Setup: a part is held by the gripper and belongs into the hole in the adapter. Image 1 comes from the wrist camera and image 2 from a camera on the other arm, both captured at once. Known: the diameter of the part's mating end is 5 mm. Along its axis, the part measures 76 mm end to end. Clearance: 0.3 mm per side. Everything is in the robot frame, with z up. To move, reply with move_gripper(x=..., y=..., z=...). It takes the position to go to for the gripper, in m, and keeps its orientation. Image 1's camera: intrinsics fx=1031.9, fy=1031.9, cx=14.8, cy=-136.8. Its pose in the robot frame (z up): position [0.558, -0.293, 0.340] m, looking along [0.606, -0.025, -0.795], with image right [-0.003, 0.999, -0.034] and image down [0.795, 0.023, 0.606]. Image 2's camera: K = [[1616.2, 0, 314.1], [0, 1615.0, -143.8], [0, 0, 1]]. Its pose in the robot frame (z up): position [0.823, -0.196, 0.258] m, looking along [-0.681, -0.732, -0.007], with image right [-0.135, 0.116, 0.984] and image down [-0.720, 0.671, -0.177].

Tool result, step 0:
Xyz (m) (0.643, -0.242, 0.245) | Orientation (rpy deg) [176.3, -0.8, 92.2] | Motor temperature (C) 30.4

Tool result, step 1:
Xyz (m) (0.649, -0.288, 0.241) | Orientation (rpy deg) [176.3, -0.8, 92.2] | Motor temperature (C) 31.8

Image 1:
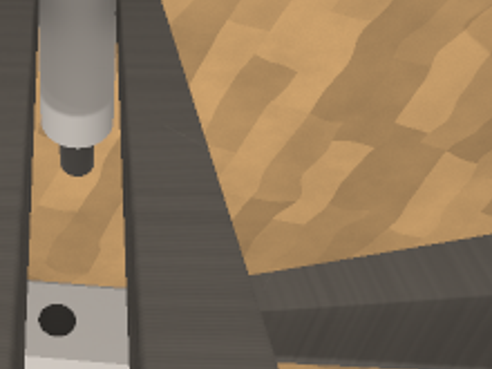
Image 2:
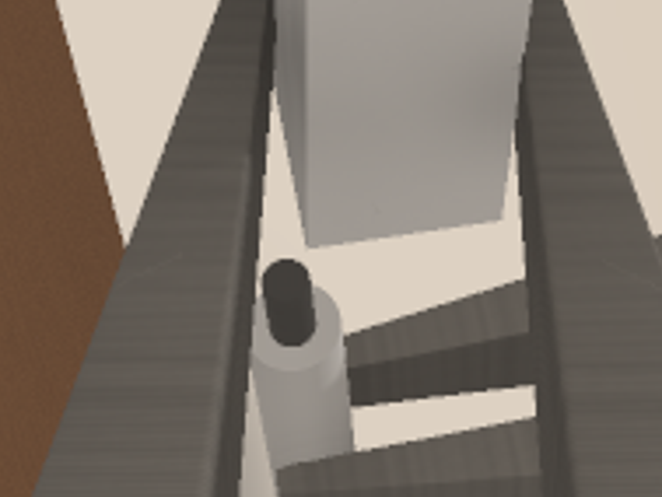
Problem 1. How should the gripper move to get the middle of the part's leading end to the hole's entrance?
move_gripper(x=0.672, y=-0.290, z=0.252)
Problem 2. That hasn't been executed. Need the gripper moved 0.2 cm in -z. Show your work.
Now at (0.649, -0.288, 0.241)
Move by (0.000, 0.000, -0.002)
x: 0.649 + 0.000 = 0.649
y: -0.288 + 0.000 = -0.288
z: 0.241 - 0.002 = 0.239
Answer: move_gripper(x=0.649, y=-0.288, z=0.239)
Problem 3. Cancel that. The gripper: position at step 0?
(0.643, -0.242, 0.245)
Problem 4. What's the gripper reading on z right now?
0.241
